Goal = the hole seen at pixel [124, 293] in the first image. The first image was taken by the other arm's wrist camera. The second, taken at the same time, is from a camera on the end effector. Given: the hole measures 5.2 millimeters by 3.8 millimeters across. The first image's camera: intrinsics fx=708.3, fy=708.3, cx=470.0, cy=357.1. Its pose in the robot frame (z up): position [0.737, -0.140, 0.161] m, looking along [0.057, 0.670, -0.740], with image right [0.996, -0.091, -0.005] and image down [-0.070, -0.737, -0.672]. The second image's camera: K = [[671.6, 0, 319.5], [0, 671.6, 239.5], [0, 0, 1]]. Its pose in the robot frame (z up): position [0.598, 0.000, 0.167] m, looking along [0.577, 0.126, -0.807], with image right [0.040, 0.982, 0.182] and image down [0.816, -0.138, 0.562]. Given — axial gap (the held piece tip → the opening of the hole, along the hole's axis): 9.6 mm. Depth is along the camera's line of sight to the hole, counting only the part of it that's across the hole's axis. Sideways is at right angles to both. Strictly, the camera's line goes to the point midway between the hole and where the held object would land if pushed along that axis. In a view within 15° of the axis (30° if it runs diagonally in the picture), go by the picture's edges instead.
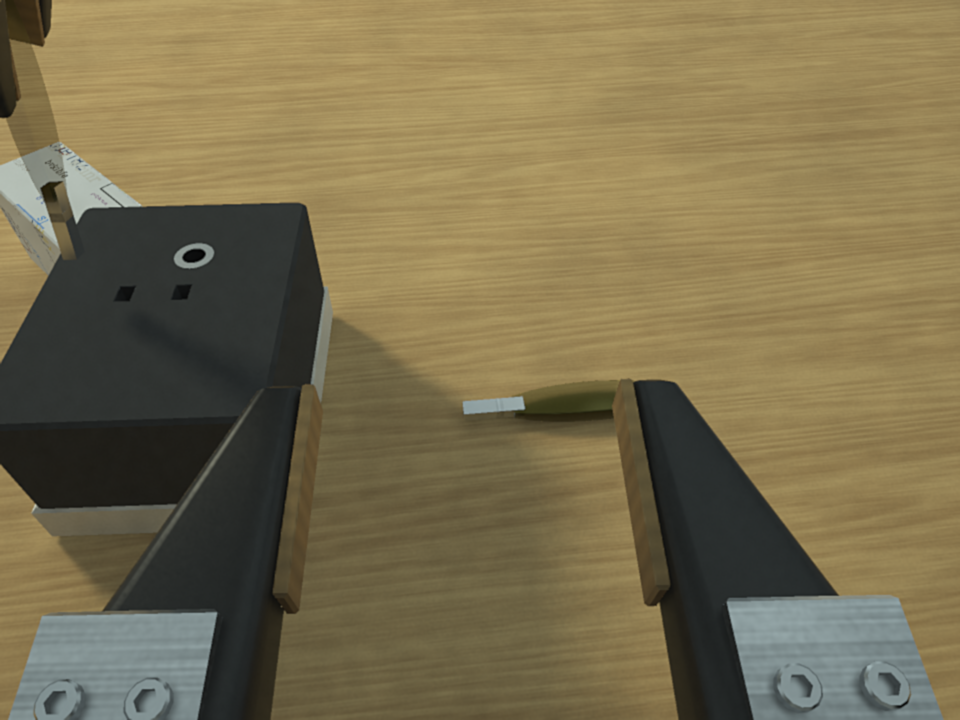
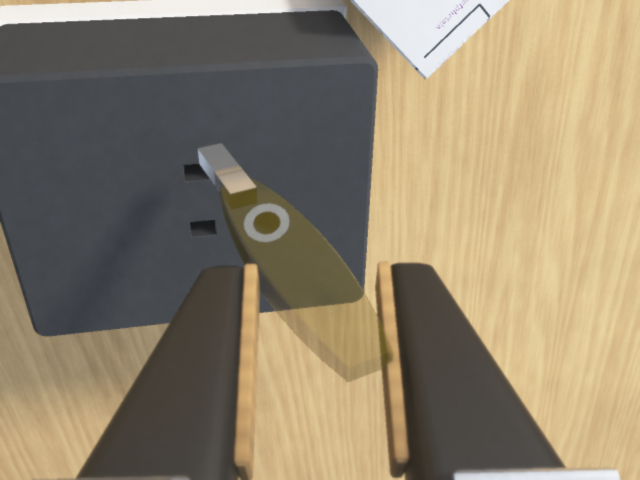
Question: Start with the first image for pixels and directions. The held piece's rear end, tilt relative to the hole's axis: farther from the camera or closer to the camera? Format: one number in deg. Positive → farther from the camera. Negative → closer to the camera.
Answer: 13
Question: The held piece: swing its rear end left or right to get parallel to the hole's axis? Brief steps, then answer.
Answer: Tip at (74, 256)
30 mm back along its center line: (33, 125)
If it were straight, that would be at (12, 141)
The difference has a component of 26.1 px right
At about 5.31 px/mm, that's 26.1 / 5.31 = 4.9 mm
Its rear end leans asin(4.9 / 30) = 9° that way, so its tip points left
Answer: left
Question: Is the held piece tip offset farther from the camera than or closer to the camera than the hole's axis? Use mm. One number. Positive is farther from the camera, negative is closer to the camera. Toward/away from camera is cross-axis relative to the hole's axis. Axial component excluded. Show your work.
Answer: The first image: tip at (74, 256), hole at (124, 293)
The second image: tip at (210, 152), hole at (197, 172)
Let g be the gap along the axis, d the offset away from the first image's camera, and s the offset to the right in the first image
s ≈ -6.1 mm
In the first image it looks 12.0 mm out along the axis: 0.79 g + 0.61 d + 0.01 s = 12.0
In the second image it looks -3.4 mm out along the axis: 0.48 g - 0.49 d + 0.73 s = -3.4
Solving: g = 9.6 mm, d = 7.3 mm
Answer: 7.3
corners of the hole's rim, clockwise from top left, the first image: (120, 286), (135, 286), (129, 300), (113, 301)
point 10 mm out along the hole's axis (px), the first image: (109, 261)
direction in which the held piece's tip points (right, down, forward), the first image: [0.00, 0.85, 0.53]
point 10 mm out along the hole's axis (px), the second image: (199, 197)
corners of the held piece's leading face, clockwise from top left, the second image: (197, 148), (221, 142), (222, 157), (199, 163)
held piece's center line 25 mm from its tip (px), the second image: (262, 222)
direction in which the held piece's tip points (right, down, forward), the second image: [-0.44, -0.53, 0.72]
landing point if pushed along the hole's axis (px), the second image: (207, 130)
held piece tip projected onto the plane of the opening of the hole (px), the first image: (90, 286)
